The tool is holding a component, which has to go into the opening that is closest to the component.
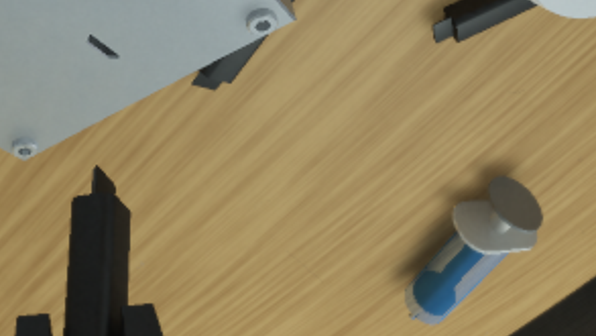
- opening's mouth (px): (101, 48)
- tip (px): (103, 175)
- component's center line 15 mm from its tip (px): (99, 252)
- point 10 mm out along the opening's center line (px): (105, 87)
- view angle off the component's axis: 63.1 degrees
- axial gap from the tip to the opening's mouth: 30 mm
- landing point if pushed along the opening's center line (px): (92, 50)
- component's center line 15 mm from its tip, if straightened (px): (108, 250)
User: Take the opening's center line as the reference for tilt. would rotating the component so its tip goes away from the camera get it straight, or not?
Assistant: yes
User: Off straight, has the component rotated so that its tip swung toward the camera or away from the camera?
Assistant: Toward the camera
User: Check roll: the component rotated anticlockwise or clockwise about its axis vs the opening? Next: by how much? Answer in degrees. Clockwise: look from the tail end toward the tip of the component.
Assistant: clockwise, 15.8 degrees
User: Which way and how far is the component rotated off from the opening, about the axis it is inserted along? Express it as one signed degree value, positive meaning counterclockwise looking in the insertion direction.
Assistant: -15.8°
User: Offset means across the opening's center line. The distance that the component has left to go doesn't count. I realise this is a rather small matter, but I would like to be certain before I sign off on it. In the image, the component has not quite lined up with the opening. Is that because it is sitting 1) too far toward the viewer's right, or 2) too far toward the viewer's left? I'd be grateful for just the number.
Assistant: 2
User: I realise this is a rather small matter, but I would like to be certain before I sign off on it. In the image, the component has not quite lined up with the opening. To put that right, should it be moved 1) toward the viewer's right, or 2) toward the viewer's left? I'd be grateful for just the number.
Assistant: 1
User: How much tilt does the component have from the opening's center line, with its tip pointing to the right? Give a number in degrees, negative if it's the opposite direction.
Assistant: 6.4
